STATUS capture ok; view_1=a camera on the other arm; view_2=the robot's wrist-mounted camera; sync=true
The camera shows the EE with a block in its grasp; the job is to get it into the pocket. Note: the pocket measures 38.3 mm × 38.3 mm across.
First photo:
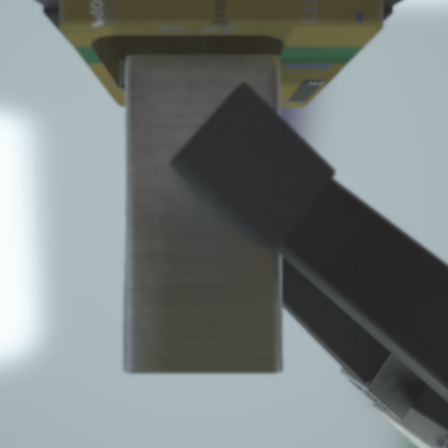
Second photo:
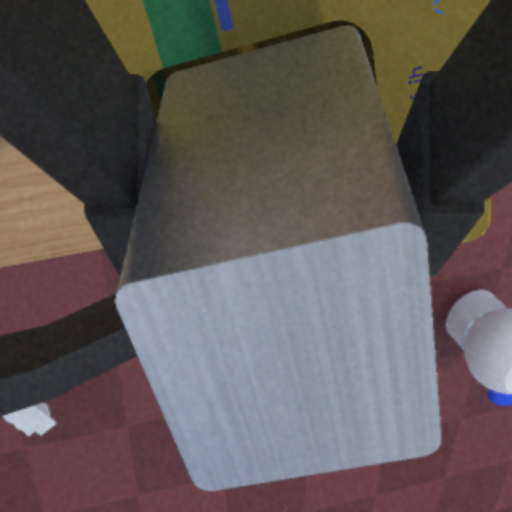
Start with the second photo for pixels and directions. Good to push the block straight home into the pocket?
Not yet. Shift the block 3.2 mm away from the camera. Then guide it straight in.

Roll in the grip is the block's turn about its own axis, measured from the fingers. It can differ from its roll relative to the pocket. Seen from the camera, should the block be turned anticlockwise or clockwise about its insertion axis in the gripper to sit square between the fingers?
Clockwise

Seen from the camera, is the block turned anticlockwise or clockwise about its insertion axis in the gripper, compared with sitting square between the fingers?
Anticlockwise

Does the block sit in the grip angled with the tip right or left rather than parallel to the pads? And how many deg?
0 deg
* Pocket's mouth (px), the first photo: (189, 69)
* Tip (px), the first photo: (202, 79)
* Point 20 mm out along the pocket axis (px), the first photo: (189, 155)
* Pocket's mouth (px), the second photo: (272, 164)
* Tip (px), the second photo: (278, 149)
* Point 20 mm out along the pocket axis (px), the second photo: (275, 219)
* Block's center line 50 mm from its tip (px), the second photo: (288, 318)
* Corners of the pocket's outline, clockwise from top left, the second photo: (130, 77), (369, 11), (393, 239), (198, 282)
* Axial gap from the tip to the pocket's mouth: 1.7 mm
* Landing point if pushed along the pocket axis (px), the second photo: (278, 145)
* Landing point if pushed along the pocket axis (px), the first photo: (202, 71)

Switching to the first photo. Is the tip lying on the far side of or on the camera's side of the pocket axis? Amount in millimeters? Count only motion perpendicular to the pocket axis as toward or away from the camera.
Far side, 1.7 mm
